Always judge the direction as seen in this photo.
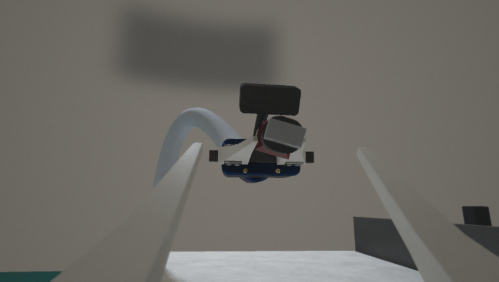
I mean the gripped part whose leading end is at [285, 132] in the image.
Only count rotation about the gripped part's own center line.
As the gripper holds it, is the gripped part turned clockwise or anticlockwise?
clockwise
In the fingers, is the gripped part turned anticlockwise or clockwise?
clockwise
